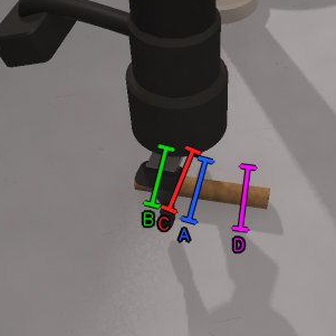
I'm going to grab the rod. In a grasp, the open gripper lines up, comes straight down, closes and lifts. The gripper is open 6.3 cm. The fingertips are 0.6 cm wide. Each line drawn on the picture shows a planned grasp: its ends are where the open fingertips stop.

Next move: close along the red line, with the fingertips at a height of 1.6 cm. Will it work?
No
